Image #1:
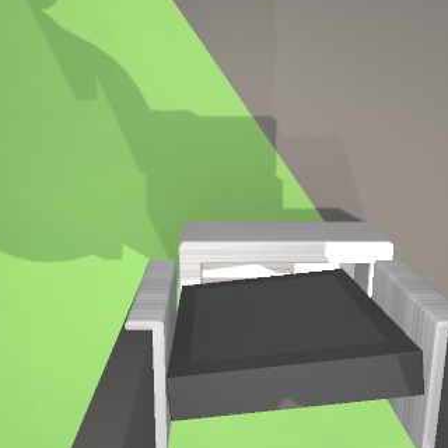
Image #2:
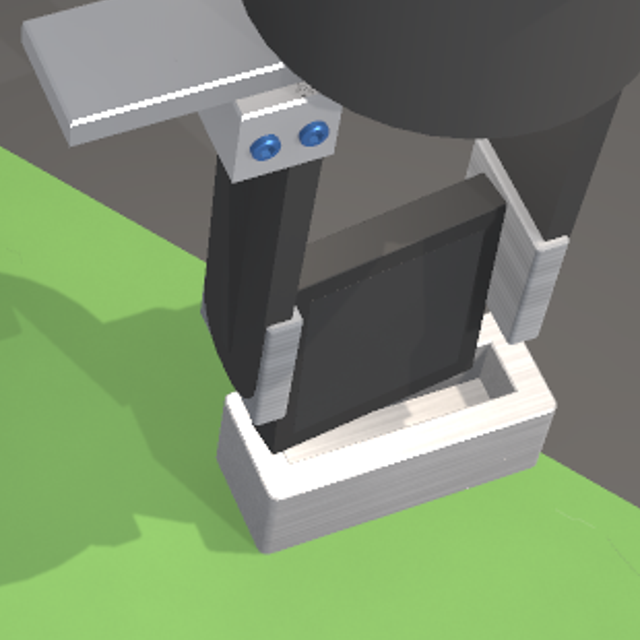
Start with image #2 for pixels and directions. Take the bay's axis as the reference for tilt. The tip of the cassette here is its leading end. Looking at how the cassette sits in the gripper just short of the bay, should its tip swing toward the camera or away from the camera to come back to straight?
Its tip should swing 3° away from the camera.

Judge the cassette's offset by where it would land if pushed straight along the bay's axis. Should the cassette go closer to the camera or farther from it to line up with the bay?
Farther

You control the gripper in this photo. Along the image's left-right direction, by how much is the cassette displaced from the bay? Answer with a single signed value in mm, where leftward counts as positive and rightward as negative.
+5.6 mm

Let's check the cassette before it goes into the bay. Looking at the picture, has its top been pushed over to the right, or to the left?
Left

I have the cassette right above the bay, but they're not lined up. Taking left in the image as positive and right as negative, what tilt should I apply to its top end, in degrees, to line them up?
-2°

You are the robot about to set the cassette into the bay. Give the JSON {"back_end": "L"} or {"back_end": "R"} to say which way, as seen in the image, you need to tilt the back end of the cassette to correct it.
{"back_end": "R"}

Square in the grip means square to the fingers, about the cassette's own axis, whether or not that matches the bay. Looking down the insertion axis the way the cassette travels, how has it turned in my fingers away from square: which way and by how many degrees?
Counterclockwise, 6 degrees

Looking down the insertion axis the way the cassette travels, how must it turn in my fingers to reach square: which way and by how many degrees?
Clockwise, 6 degrees

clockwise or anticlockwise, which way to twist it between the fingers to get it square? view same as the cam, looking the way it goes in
clockwise

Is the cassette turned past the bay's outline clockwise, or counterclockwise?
counterclockwise

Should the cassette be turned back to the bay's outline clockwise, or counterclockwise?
clockwise

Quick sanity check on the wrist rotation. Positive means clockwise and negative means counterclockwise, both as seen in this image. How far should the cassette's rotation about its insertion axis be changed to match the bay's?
6°
